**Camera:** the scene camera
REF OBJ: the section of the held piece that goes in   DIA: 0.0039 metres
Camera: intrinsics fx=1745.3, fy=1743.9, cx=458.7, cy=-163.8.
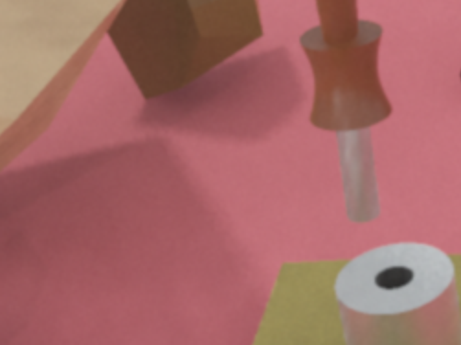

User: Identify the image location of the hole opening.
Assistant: (394, 277)
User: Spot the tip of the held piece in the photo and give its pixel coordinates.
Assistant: (363, 215)
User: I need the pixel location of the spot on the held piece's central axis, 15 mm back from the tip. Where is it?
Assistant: (348, 94)
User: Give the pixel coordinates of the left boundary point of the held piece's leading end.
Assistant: (347, 217)
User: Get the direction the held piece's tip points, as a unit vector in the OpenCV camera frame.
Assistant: [0.10, 0.96, 0.25]
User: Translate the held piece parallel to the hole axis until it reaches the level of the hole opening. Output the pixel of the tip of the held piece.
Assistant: (378, 292)
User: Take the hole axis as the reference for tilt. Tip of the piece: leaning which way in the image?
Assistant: Left
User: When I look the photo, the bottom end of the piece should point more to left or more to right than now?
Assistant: right
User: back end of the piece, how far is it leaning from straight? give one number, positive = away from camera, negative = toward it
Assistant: +5°
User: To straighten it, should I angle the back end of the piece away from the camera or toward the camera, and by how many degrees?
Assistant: Toward the camera, 5 degrees
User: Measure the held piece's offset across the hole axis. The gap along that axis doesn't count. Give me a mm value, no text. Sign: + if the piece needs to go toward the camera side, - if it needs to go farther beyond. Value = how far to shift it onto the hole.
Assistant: -2.4
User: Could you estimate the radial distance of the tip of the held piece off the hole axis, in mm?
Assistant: 3.2 mm
